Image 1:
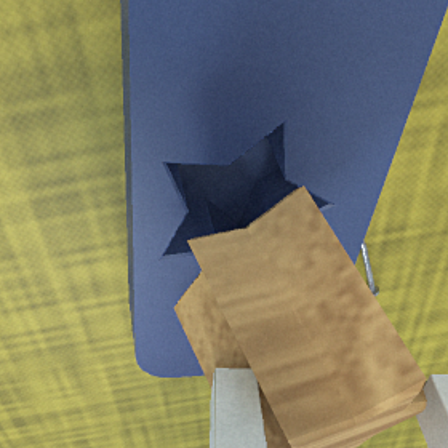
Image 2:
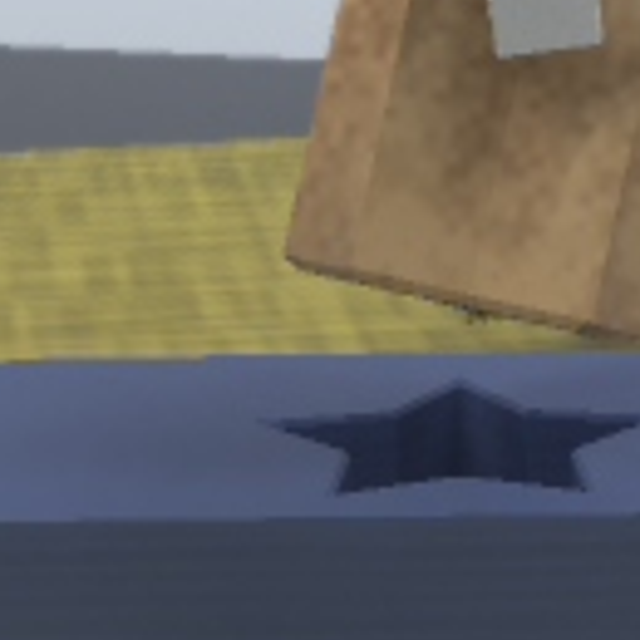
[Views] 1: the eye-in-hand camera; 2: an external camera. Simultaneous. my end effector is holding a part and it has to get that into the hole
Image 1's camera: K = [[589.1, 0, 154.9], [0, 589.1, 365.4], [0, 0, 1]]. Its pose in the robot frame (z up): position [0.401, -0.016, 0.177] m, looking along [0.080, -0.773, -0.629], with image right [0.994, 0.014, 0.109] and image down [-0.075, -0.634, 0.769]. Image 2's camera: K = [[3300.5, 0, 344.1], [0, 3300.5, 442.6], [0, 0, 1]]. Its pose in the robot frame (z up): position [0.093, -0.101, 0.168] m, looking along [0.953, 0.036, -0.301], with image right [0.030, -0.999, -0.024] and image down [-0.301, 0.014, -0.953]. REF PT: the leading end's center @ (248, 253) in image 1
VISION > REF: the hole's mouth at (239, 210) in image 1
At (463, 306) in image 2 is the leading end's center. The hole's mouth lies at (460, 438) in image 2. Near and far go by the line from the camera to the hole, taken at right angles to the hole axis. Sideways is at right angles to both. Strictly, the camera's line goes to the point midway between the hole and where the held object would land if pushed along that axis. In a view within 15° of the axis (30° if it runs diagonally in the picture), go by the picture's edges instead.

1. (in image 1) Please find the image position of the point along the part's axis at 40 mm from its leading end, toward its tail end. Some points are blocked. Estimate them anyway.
(334, 408)
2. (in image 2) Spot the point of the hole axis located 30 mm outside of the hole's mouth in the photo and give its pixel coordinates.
(456, 168)
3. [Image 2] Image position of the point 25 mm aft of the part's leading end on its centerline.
(515, 77)
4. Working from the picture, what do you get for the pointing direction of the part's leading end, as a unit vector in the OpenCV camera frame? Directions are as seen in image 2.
[-0.22, 0.98, 0.03]
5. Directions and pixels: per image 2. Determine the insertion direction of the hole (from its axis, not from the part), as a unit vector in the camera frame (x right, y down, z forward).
[0.02, 0.95, 0.30]
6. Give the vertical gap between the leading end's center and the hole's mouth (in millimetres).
15.1 mm
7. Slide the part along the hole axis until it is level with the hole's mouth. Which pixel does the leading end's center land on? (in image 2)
(465, 441)
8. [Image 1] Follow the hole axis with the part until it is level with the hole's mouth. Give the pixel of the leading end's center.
(235, 212)
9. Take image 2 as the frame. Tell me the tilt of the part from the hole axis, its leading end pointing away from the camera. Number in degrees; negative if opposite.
-16
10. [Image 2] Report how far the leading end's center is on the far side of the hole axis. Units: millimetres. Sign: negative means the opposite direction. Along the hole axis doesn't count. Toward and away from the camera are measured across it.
-1.0
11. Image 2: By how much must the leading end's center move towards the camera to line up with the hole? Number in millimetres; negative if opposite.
-1.0
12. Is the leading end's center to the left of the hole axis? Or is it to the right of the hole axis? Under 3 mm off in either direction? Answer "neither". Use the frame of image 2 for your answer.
neither
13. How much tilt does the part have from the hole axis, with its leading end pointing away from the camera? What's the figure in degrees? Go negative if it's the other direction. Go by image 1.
-19
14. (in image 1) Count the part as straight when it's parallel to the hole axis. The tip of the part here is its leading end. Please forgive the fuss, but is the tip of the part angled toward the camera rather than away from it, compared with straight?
Yes
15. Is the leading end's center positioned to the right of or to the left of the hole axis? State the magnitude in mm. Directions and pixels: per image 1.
left, 1.2 mm
